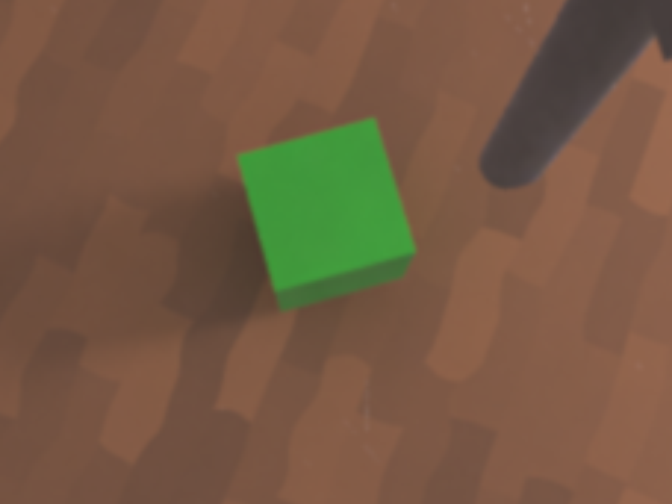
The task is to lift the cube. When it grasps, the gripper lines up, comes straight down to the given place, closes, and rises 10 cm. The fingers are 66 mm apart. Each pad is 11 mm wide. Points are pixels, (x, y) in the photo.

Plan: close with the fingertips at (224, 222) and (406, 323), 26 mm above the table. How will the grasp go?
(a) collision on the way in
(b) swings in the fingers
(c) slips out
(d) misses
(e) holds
c
